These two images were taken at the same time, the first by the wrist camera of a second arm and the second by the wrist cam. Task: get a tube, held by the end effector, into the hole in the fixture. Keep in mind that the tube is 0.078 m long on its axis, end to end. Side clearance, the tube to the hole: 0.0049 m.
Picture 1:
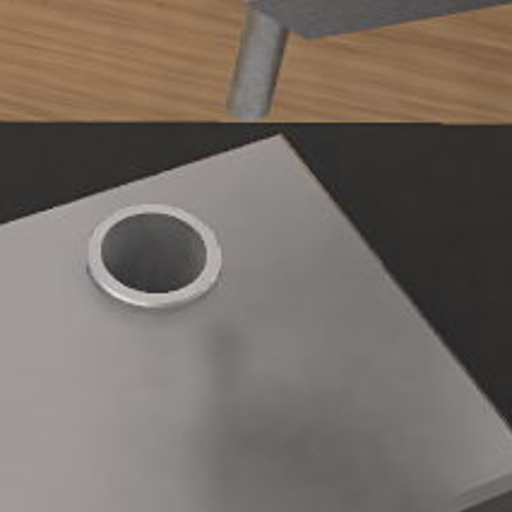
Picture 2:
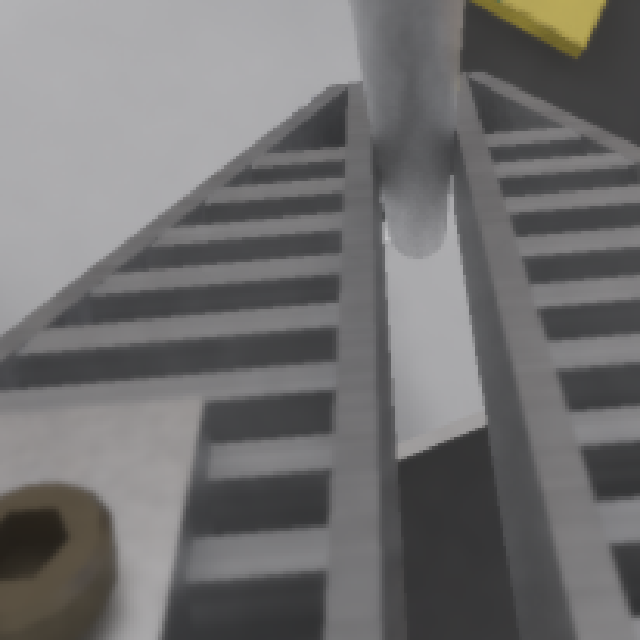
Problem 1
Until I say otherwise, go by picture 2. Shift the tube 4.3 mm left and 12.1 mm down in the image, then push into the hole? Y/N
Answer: No. That move goes the wrong way. Swing the tube's top 9 degrees right, pivoting on its tip. Move the tube 4.3 mm left and 12.1 mm up in the image. Then slide it straight in.
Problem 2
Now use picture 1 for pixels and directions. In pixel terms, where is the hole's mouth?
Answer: (153, 252)
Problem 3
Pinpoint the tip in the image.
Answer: (248, 104)
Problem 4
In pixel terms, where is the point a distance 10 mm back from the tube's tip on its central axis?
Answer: (259, 57)
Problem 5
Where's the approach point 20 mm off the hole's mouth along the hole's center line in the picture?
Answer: (162, 156)
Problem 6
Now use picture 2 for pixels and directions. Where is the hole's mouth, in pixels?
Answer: (351, 164)
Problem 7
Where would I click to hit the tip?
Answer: (417, 227)
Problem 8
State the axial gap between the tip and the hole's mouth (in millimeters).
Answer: 24.7
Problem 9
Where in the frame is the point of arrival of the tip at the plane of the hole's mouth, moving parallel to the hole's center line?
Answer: (387, 269)
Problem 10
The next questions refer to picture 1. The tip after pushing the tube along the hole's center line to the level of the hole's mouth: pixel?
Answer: (230, 225)
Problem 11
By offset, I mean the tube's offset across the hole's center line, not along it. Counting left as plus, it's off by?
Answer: -10.7 mm
